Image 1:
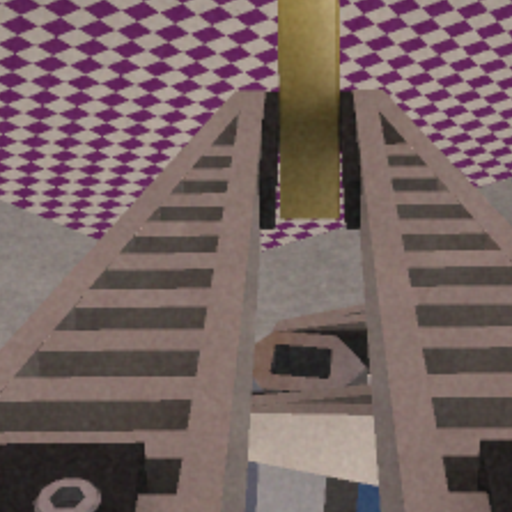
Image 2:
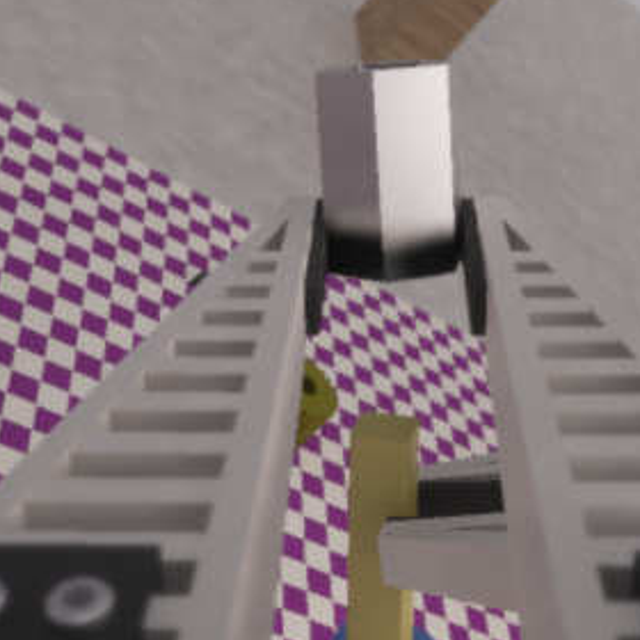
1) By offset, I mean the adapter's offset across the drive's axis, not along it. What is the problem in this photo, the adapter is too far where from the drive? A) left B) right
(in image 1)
A
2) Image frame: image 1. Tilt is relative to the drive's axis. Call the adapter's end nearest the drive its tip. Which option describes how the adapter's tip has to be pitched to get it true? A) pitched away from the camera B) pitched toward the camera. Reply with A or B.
A
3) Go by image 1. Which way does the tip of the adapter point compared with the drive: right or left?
Right
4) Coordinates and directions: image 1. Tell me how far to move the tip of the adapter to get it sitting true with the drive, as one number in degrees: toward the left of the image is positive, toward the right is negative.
4°
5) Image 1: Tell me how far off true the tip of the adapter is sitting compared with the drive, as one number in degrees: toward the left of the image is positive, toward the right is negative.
-4°
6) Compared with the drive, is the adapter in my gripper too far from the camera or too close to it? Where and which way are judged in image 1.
It's too close to the camera.
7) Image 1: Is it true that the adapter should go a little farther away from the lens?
Yes
